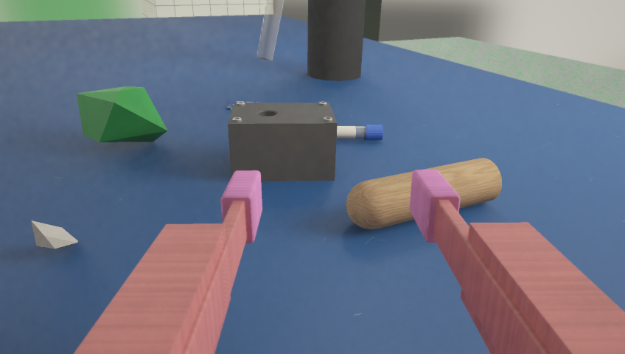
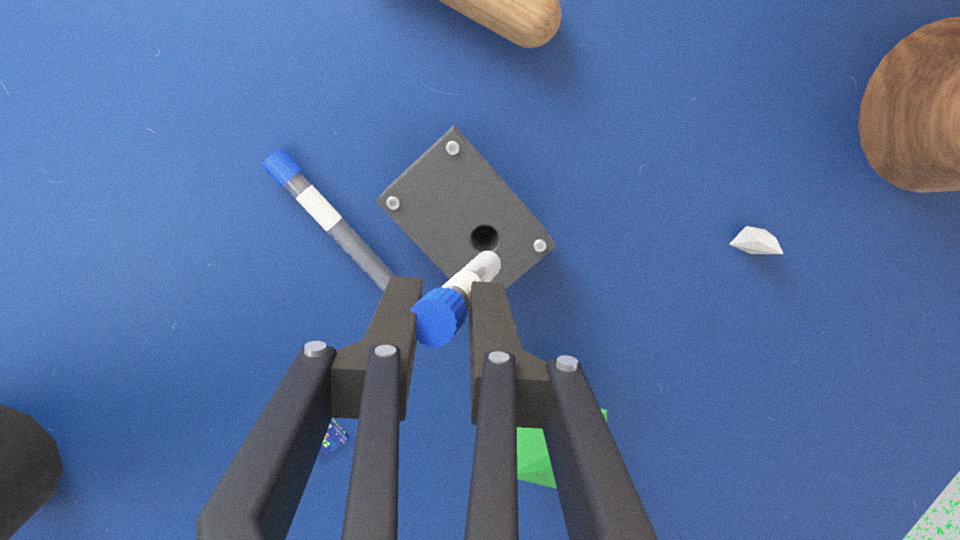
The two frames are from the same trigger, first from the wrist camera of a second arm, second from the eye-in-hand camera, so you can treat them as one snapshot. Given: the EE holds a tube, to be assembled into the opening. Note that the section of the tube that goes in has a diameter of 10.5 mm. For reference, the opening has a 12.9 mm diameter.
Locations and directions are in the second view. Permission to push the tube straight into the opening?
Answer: No. Tilt the tube's back end 12 deg to the right and 5 deg toward the bottom of the picture, pivoting on its tip. Shift the tube 1.2 mm toward the top of the picture. Then push it straight in.
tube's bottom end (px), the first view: (264, 58)
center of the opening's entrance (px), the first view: (267, 113)
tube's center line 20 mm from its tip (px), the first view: (270, 27)
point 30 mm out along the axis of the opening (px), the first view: (265, 69)
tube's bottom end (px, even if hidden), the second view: (488, 263)
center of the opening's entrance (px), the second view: (484, 239)
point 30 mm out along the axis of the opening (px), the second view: (487, 256)
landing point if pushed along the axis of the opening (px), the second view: (484, 241)
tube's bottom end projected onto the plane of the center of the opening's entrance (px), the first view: (265, 112)
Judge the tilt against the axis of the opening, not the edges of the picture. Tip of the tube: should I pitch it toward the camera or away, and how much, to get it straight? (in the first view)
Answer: Away, 5°
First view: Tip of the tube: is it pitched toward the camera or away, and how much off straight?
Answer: Toward, 5°
